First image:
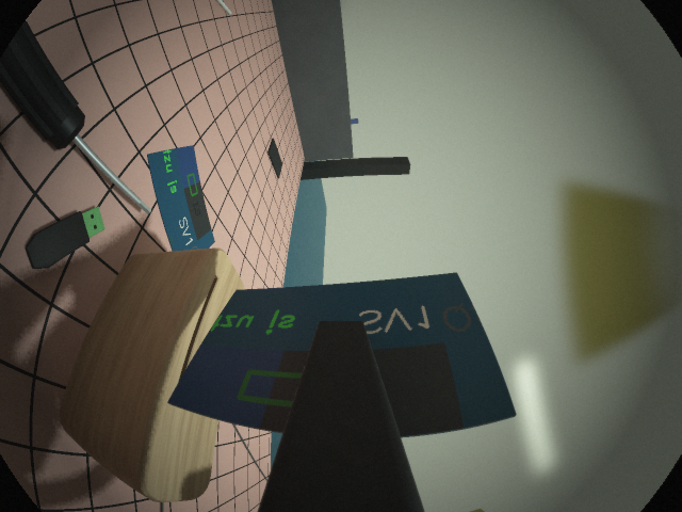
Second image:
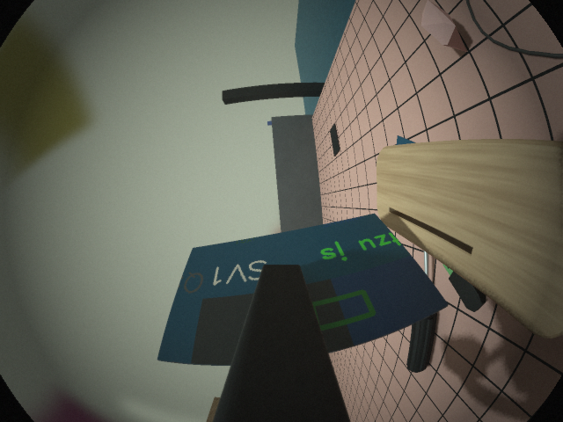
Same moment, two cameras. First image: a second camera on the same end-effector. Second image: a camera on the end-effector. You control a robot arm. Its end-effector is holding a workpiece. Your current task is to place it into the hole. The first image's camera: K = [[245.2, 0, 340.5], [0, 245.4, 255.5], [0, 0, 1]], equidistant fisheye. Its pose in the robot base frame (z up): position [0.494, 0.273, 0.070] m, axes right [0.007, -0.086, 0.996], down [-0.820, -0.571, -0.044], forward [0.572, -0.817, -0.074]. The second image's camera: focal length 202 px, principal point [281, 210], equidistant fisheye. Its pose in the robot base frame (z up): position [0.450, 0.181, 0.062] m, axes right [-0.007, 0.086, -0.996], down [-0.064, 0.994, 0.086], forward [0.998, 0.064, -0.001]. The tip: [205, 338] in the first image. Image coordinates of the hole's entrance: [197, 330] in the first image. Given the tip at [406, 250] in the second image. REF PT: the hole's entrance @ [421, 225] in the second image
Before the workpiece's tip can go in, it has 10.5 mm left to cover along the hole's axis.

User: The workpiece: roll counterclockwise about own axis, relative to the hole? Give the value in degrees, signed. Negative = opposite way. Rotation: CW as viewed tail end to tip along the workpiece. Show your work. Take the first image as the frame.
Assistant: Across its tip, its midline runs from [169, 399] to [234, 292]
Matched to the hole, that would run from [184, 409] to [227, 279]
So it's rolled about 16° clockwise
=> -16

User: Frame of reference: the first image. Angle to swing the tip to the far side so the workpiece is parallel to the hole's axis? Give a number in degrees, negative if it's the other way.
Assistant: -6

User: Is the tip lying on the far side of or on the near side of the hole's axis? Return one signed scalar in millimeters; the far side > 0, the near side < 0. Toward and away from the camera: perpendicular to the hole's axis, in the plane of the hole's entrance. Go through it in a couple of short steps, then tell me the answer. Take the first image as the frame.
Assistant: The first image: tip at [205, 338], hole at [197, 330]
The second image: tip at [406, 250], hole at [421, 225]
Let g be the gap along the axis, d the offset away from the first image's camera, and s the offset downward in the first image
s ≈ 2.2 mm
In the first image it looks 3.1 mm out along the axis: 0.79 g + 0.61 d - 0.01 s = 3.1
In the second image it looks 8.4 mm across the axis (down is positive): -1.0 d - 0.04 s = 8.4
Solving: g = 10.5 mm, d = -8.5 mm
=> -8.5
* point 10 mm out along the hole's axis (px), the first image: [217, 333]
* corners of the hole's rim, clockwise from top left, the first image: [216, 275], [218, 278], [179, 398], [175, 396]
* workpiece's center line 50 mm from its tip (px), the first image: [353, 341]
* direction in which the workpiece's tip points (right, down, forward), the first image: [-0.98, 0.09, 0.16]
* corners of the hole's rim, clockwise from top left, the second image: [388, 207], [471, 247], [470, 254], [388, 211]
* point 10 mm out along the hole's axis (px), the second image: [401, 228]
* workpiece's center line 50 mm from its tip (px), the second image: [271, 283]
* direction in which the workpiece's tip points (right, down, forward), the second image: [0.98, -0.19, 0.00]
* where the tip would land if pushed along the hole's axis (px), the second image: [427, 245]
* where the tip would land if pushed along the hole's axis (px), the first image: [183, 335]

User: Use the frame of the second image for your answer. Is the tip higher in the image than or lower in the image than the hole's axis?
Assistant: lower

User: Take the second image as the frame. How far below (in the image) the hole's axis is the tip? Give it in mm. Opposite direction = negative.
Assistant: +8.5
